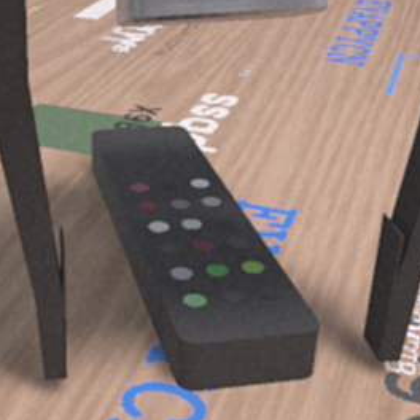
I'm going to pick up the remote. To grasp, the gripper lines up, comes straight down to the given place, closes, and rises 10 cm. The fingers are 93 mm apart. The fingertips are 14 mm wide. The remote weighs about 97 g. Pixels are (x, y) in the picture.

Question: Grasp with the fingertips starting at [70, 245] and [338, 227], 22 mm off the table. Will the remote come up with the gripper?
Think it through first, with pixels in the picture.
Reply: Way in: clear.
Between the pads: nothing. They close 4 mm short of it.
Answer: No
